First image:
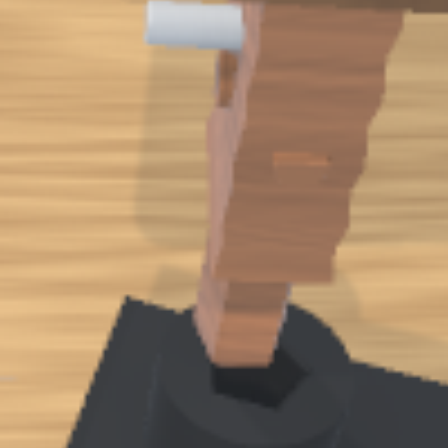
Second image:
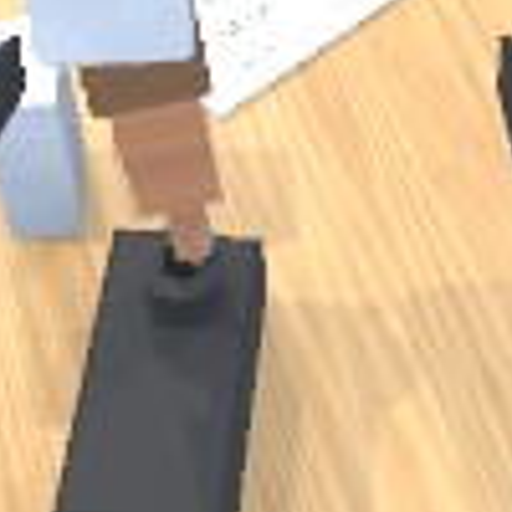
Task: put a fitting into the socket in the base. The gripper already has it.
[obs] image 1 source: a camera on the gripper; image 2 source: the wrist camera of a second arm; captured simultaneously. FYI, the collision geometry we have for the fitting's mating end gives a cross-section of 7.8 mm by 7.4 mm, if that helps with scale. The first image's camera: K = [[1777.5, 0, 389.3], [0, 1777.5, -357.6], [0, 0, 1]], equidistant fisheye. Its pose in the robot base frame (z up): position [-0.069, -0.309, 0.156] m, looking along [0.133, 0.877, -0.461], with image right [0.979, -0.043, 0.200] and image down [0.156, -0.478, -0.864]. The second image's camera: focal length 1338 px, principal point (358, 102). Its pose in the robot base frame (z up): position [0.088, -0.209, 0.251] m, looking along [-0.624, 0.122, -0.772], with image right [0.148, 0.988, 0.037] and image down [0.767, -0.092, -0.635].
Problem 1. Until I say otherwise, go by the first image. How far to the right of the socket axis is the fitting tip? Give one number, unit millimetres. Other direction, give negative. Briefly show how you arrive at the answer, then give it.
Tip at (238, 334), socket at (256, 367)
Gap along the axis ≈ 1.4 mm
Pushed straight in, it lands at (236, 344)
Its miss has a component of 25.0 px to the left
Scale that way ≈ 11.75 px/mm
Offset = 25.0 / 11.75 = 2.1 mm
=> -2.1
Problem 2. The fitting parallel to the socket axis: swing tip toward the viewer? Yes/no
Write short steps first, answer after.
Tip at (238, 334)
30 mm back along its center line: (287, 109)
If it were straight, that would be at (297, 85)
The difference has a component of 24.5 px toward the viewer
At about 9.06 px/mm, that's 24.5 / 9.06 = 2.7 mm
Its upper end leans asin(2.7 / 30) = 5° that way, so its tip points away from the viewer
=> Yes
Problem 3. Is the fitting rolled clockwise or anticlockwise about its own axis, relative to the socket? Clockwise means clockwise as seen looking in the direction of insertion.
Anticlockwise
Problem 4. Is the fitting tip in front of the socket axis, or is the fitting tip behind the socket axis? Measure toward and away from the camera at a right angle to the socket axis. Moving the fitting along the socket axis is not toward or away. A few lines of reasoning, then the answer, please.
The first image: tip at (238, 334), socket at (256, 367)
The second image: tip at (193, 248), socket at (181, 261)
Let g be the gap along the axis, d the offset away from the first image's camera, and s the offset to the right in the first image
s ≈ -2.1 mm
In the first image it looks 2.4 mm out along the axis: 0.63 g + 0.78 d + 0.01 s = 2.4
In the second image it looks 2.4 mm across the axis (right is positive): 0.98 d - 0.2 s = 2.4
Solving: g = 1.3 mm, d = 2.0 mm
=> Behind
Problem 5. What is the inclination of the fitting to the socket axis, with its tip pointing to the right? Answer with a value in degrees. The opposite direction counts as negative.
+1
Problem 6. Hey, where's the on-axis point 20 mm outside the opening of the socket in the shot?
(295, 212)
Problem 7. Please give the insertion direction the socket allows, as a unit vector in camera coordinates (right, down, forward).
[-0.20, 0.86, 0.46]
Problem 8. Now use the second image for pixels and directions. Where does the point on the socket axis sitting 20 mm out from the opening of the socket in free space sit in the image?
(174, 200)
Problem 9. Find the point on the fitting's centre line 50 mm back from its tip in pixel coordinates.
(147, 73)
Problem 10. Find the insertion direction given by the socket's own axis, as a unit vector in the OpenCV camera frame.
[-0.04, 0.63, 0.77]
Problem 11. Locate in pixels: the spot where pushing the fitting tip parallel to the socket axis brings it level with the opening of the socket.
(193, 252)
